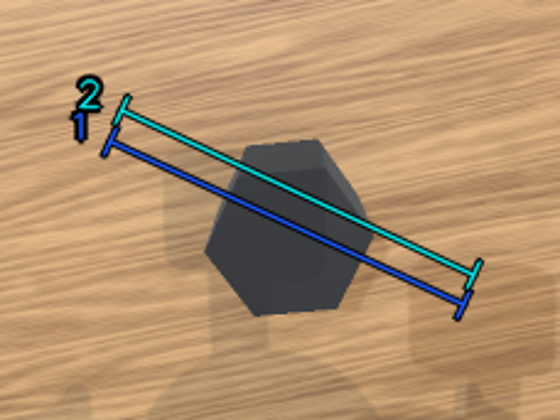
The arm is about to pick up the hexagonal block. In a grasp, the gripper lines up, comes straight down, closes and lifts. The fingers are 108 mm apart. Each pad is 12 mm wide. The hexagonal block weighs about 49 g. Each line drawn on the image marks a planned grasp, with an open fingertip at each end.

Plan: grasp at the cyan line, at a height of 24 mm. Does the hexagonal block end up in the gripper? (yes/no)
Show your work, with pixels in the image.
Open fingertips: (121, 110) and (473, 274)
Way in: clear.
The fingers overlap it by 20 mm from their tips.
Width at the pads: 37 mm
Once gripped, the pads press on it head-on.
Weight: about 49 g
Center of mass: (288, 221), 9 mm horizontally from the middle of where it's gripped
The pads can hold that.
Answer: yes
